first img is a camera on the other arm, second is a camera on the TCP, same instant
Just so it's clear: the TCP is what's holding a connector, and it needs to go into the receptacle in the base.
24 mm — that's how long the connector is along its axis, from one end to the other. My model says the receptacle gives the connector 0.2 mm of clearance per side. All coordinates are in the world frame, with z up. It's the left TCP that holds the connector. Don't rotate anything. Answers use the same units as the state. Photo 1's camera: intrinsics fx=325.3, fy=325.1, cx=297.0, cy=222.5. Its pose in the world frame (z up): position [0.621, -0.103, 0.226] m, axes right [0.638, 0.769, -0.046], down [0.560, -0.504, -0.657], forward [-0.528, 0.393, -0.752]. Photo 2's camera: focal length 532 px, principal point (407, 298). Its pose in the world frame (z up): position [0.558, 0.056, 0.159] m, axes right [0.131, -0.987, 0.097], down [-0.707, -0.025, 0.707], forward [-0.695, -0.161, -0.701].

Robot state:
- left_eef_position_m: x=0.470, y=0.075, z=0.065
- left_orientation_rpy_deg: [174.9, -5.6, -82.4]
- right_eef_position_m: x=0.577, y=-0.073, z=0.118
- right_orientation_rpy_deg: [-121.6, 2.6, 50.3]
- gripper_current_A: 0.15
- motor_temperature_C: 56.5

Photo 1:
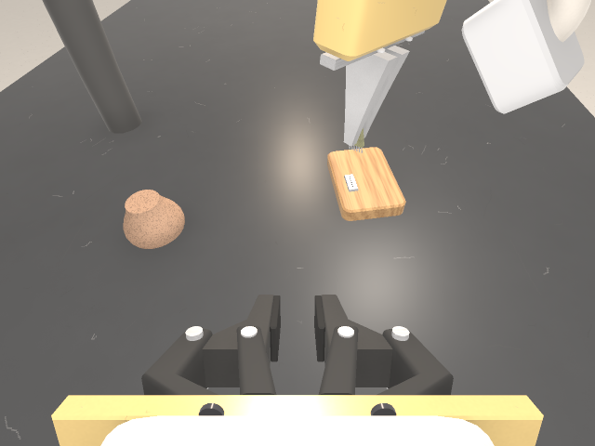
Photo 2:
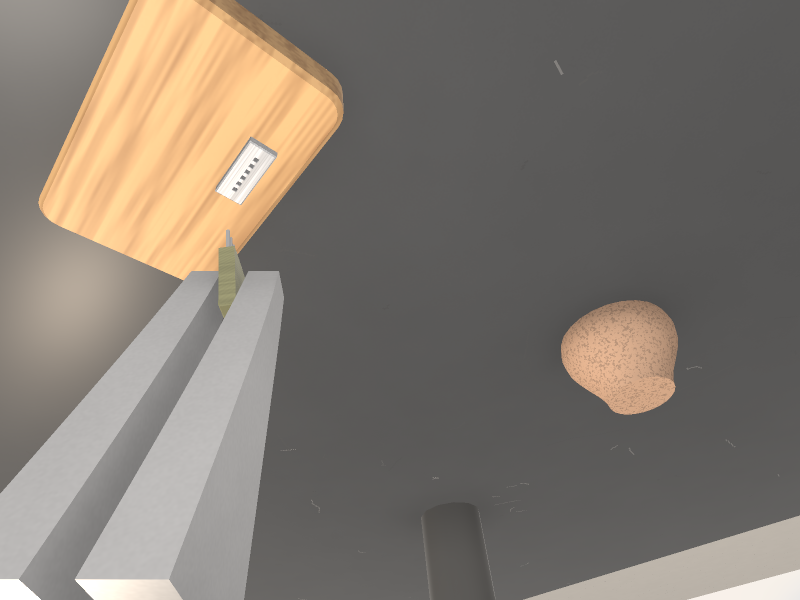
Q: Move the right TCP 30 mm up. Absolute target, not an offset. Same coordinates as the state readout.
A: x=0.577, y=-0.073, z=0.148
